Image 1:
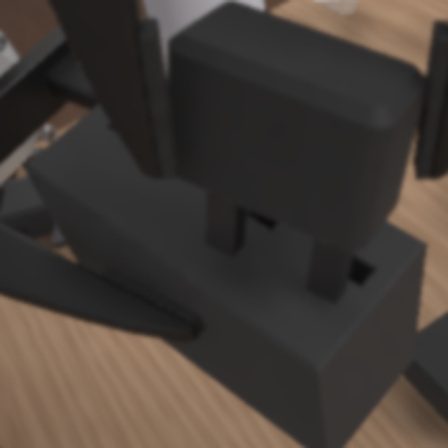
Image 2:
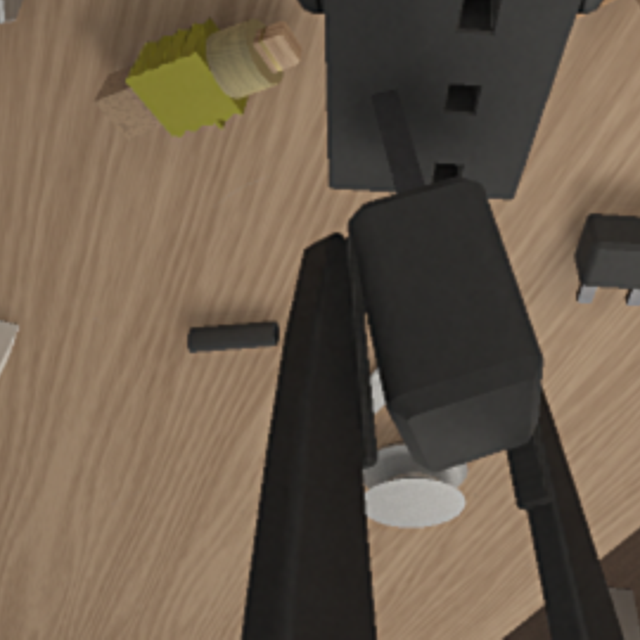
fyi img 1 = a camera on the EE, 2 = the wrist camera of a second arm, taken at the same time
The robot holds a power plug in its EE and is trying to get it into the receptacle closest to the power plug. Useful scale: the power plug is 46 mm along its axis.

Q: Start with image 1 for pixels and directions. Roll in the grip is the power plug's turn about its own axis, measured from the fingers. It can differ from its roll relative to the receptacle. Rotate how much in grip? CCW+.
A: +28°
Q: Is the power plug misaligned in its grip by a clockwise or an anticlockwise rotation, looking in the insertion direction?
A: Clockwise
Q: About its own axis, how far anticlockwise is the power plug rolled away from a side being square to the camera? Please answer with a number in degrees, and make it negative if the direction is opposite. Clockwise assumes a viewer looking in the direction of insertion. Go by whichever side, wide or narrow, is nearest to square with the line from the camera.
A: -25
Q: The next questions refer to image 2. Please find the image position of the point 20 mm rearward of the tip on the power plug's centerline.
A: (425, 250)
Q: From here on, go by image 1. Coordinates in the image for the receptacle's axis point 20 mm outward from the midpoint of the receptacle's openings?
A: (301, 174)
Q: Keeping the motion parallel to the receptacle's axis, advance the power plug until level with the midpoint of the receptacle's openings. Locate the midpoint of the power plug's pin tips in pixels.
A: (274, 272)
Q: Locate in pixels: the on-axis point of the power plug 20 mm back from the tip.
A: (283, 186)
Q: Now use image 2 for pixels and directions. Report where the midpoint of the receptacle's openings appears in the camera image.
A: (453, 140)
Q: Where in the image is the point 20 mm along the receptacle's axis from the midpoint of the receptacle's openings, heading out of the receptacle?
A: (452, 251)
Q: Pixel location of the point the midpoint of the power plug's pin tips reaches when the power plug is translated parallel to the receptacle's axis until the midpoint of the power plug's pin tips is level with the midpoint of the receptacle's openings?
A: (395, 134)
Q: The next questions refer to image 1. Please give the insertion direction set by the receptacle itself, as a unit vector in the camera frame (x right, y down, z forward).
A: [0.06, 0.55, 0.83]
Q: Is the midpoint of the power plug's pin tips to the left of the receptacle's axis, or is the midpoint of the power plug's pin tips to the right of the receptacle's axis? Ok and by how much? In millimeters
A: 7.3 mm left
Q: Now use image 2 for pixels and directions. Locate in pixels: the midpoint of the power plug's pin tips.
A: (395, 140)
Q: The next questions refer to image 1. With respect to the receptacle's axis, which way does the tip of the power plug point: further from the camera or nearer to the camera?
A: nearer
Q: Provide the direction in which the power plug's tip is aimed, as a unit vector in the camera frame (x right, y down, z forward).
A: [-0.11, 0.72, 0.69]
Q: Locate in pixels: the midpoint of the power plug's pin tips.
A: (274, 269)
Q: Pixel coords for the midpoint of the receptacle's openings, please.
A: (308, 240)
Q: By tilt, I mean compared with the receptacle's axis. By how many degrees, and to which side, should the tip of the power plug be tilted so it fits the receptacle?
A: 11° to the right
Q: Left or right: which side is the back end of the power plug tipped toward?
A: Right
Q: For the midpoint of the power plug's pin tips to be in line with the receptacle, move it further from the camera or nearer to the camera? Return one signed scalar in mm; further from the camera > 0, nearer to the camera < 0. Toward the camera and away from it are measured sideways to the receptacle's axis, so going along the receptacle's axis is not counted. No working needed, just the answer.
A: 6.4
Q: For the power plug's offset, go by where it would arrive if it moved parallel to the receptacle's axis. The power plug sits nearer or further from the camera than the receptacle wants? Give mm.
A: Nearer, 6.4 mm.
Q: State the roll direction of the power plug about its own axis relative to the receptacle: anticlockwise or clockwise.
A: anticlockwise
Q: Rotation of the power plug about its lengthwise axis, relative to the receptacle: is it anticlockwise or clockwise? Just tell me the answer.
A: anticlockwise
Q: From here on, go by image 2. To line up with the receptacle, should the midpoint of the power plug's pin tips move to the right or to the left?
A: right
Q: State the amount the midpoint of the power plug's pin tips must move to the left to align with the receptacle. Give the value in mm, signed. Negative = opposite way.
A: -9.6
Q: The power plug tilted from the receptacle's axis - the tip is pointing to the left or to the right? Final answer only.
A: left
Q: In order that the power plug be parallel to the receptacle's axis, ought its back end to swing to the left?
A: yes
